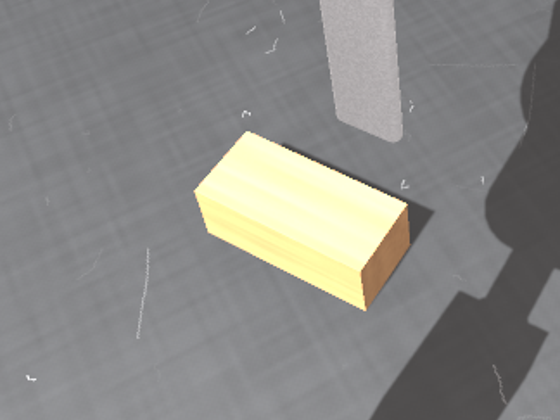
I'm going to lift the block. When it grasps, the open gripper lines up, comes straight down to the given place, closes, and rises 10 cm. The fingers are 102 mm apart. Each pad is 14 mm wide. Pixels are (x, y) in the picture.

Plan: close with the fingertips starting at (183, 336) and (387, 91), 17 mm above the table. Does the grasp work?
Yes.
